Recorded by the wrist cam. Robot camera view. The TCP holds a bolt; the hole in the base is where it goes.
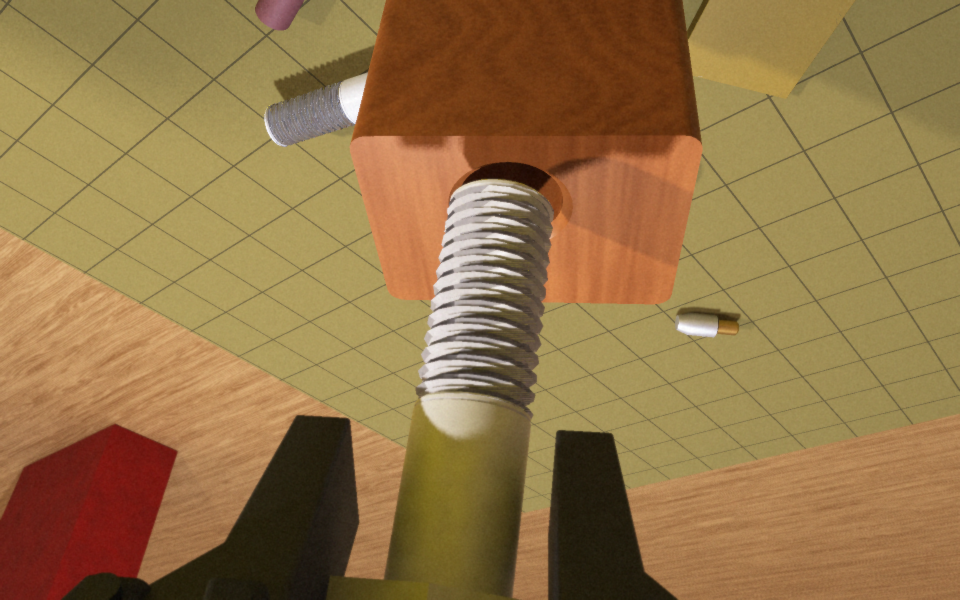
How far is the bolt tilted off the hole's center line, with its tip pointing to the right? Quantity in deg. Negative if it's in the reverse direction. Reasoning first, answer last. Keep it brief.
Tip at [501, 206]
50 mm back along its center line: [463, 475]
If it were straight, that would be at [482, 456]
The difference has a component of 18.0 px to the left
At about 6.54 px/mm, that's 18.0 / 6.54 = 2.8 mm
Its tail end leans asin(2.8 / 50) = 3° that way, so its tip points to the right
Answer: 3
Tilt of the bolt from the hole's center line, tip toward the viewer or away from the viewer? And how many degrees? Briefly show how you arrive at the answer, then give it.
If it were straight, the bolt would be seen about 47° from end-on
It's seen about 58° from end-on
Its tail end leans 58 - 47 = 11° away from the viewer, so its tip points toward the viewer
Answer: toward, 11°
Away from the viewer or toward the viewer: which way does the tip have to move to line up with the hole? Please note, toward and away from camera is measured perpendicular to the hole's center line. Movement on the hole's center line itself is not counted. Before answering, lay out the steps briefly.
Tip at [501, 206], hole at [510, 207]
Gap along the axis ≈ 11.2 mm
Pushed straight in, it lands at [504, 164]
Its miss has a component of 42.6 px toward the viewer
Scale that way ≈ 3.54 px/mm
Offset = 42.6 / 3.54 = 12.0 mm
Answer: away
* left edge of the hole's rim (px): [458, 203]
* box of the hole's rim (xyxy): [458, 169, 562, 241]
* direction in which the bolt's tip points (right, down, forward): [0.13, -0.90, 0.42]
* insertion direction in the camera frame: [0.07, -0.81, 0.59]
